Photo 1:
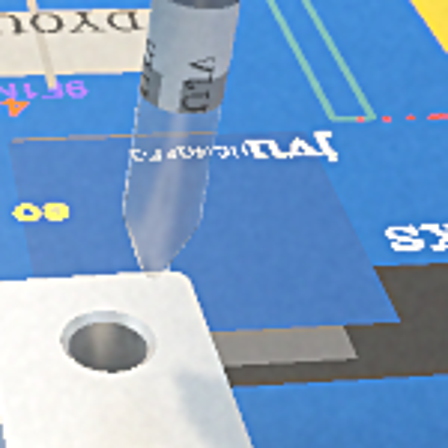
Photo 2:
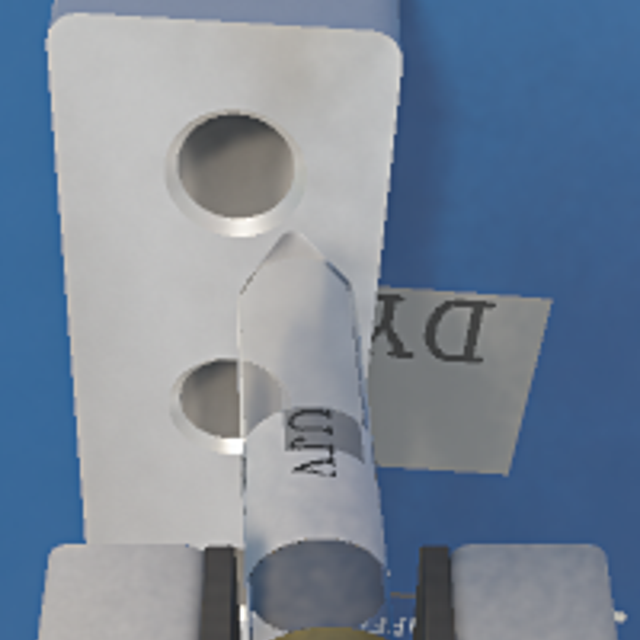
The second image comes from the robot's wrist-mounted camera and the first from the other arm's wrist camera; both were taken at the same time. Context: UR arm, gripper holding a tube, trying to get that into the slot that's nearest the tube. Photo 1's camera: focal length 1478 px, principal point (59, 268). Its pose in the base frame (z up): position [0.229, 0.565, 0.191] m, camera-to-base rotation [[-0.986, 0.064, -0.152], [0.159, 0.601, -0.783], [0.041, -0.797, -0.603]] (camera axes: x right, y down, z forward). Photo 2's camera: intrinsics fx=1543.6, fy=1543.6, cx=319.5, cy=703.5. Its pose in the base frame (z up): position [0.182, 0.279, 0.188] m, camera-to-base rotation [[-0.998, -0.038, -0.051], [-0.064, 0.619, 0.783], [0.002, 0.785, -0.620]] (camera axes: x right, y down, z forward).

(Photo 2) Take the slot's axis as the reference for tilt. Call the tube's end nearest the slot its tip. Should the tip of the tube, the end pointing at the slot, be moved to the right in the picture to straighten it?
Yes
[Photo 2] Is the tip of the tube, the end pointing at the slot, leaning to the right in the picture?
No
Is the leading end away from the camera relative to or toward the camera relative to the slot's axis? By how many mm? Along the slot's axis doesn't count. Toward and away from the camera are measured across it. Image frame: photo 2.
toward, 0.6 mm
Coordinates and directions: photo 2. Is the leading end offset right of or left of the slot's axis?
right
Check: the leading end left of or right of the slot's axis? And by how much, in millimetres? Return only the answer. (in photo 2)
right, 6.5 mm
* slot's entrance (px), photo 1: (108, 340)
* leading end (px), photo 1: (151, 272)
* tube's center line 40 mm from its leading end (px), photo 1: (187, 55)
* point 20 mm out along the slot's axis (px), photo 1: (116, 244)
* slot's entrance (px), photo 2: (235, 175)
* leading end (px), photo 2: (291, 243)
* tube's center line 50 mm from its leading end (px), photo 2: (317, 583)
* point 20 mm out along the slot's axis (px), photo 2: (229, 283)
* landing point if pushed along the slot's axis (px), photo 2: (293, 173)
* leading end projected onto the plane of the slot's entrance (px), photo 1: (145, 335)
